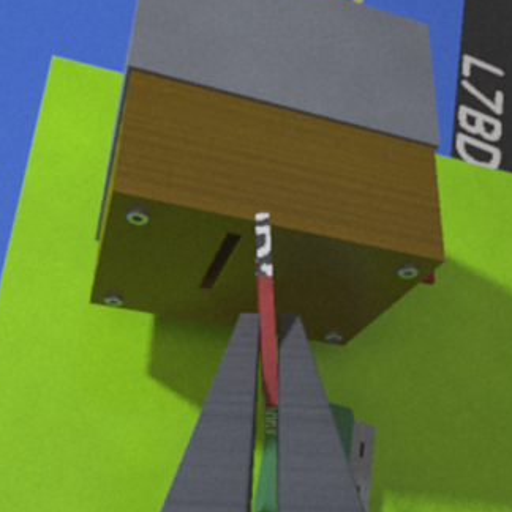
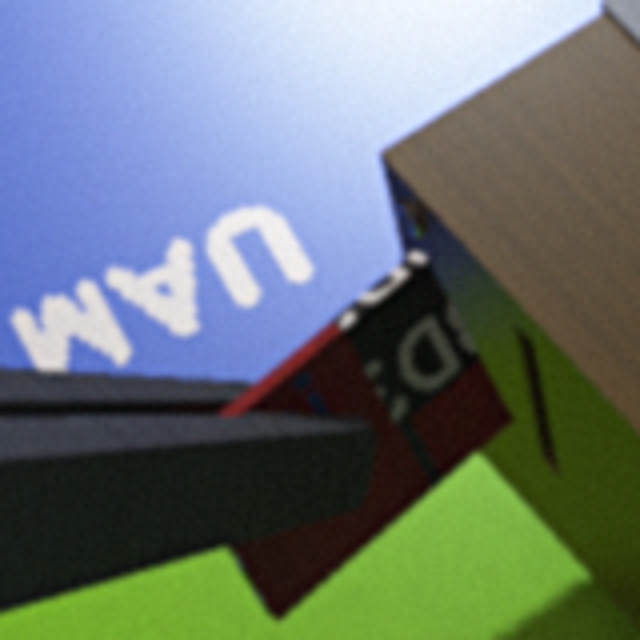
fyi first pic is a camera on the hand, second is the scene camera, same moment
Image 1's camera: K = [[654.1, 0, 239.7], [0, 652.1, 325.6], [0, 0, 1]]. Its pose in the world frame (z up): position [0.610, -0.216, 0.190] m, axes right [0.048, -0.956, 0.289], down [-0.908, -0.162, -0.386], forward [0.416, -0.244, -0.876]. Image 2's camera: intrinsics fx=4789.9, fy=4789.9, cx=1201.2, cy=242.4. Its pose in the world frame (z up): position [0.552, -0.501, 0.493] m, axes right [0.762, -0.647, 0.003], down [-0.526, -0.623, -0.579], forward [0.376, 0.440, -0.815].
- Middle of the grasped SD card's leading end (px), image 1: (261, 246)
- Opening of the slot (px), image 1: (219, 264)
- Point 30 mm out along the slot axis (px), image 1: (209, 398)
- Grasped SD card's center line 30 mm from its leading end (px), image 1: (270, 410)
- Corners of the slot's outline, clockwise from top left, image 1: (228, 233), (242, 236), (211, 290), (199, 288)
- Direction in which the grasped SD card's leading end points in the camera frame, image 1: [-0.03, -0.94, 0.33]
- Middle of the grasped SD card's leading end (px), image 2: (466, 336)
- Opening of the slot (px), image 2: (537, 400)
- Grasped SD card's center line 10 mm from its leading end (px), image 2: (392, 399)
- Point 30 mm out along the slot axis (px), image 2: (300, 557)
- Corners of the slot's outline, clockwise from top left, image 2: (516, 325), (532, 343), (558, 473), (542, 455)
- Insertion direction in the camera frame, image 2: [0.76, -0.53, 0.38]
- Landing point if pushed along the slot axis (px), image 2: (527, 296)
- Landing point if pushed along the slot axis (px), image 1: (263, 211)

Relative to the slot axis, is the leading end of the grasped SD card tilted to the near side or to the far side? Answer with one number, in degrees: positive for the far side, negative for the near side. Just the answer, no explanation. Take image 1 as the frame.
-4.9

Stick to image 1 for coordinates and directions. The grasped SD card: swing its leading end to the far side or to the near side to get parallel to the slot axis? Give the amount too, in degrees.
Far side, 4.9°

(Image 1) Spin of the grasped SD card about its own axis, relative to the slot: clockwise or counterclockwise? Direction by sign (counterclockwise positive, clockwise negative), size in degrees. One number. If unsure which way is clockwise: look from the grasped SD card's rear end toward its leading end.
18.4

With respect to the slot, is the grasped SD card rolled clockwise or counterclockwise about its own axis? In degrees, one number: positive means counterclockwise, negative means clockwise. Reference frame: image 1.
18.4

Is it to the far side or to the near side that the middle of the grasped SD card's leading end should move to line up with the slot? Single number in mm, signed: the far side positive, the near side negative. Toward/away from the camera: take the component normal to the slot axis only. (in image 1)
20.7

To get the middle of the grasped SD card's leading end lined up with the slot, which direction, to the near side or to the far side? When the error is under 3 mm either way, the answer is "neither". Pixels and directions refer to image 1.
Far side

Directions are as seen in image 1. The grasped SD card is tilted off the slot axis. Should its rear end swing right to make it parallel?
No

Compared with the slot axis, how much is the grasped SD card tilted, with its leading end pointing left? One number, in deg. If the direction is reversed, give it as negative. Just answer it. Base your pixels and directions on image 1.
4.8

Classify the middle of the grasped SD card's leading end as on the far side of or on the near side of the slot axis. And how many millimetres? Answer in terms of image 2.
Near side, 20.0 mm

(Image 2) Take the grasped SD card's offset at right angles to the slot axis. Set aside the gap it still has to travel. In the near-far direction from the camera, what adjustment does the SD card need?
Move it farther from the camera.
